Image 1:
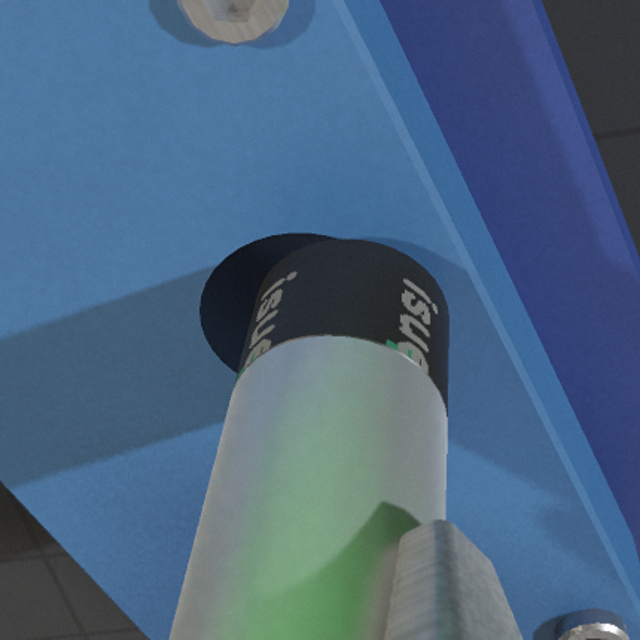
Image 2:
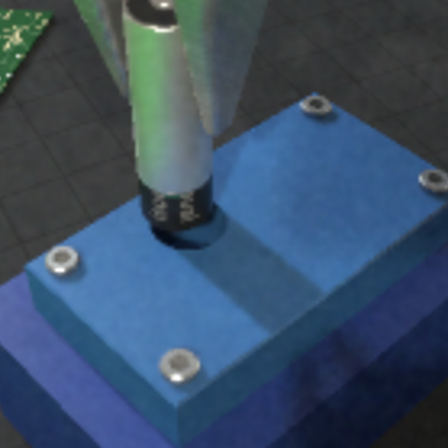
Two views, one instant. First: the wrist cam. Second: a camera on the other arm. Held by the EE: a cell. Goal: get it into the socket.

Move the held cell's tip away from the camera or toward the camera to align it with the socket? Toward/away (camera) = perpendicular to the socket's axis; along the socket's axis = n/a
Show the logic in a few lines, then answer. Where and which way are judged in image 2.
Image 2: tip at (176, 206), socket at (188, 222)
Image 1: tip at (352, 316), socket at (302, 317)
Let g be the gap along the axis, d the offset away from image 2's camera, and s the offset to the right in image 2
s ≈ -2.2 mm
In image 2 it looks 3.4 mm out along the axis: 0.71 g + 0.7 d + 0.01 s = 3.4
In image 1 it looks 3.7 mm across the axis (right is positive): 0.98 d - 0.19 s = 3.7
Solving: g = 1.5 mm, d = 3.3 mm
Answer: toward

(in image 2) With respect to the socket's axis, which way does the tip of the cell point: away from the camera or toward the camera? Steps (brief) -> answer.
If it were straight, the cell would be seen about 47° from end-on
It's seen about 42° from end-on
Its rear end leans 47 - 42 = 5° toward the camera, so its tip points away from the camera
Answer: away

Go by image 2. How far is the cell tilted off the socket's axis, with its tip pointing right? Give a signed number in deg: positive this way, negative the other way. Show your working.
Tip at (176, 206)
30 mm back along its center line: (171, 93)
If it were straight, that would be at (170, 85)
The difference has a component of 0.5 px right
At about 5.69 px/mm, that's 0.5 / 5.69 = 0.1 mm
Its rear end leans asin(0.1 / 30) = 0° that way
Answer: 0
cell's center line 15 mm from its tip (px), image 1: (332, 461)
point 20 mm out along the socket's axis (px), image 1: (290, 521)
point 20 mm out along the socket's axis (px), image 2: (185, 145)
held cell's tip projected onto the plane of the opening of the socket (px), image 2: (176, 211)
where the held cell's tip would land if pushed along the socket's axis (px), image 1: (352, 303)

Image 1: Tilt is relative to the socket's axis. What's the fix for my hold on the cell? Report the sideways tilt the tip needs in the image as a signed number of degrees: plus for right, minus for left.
-5°

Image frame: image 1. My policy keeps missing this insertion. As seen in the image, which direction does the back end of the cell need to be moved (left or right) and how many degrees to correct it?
Right, 5 degrees
